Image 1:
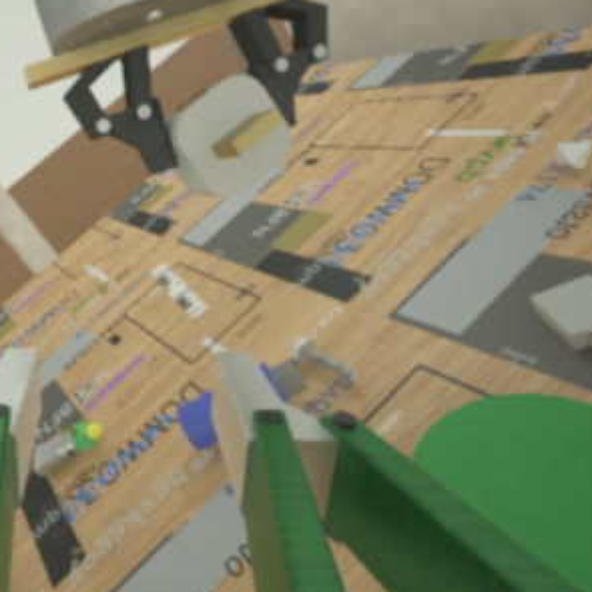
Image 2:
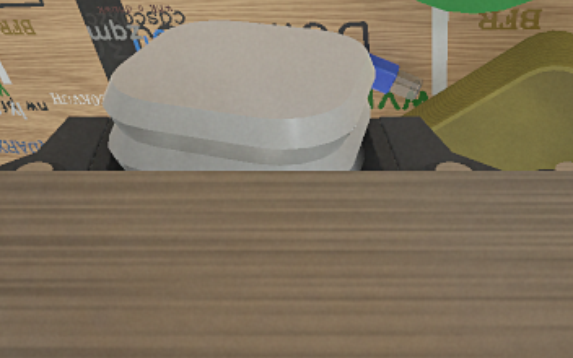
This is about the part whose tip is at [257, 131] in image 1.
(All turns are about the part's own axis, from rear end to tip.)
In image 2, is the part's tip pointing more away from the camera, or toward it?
away
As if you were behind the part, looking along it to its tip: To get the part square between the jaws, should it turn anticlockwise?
yes
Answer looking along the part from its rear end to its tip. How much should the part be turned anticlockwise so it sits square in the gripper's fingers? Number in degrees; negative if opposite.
18
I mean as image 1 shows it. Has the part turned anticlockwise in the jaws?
yes
